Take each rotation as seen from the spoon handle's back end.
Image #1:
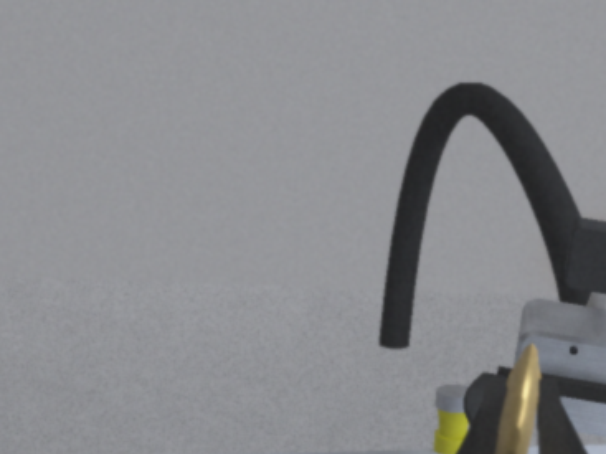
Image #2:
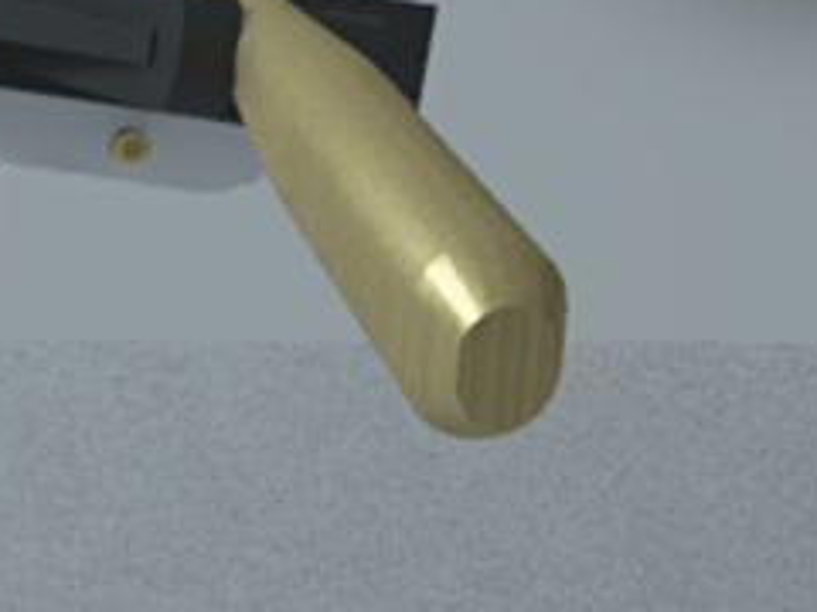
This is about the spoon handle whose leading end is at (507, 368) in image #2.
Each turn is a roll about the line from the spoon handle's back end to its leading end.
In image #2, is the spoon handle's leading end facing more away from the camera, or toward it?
Toward
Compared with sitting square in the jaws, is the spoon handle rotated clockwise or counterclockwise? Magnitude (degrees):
Clockwise, 11 degrees
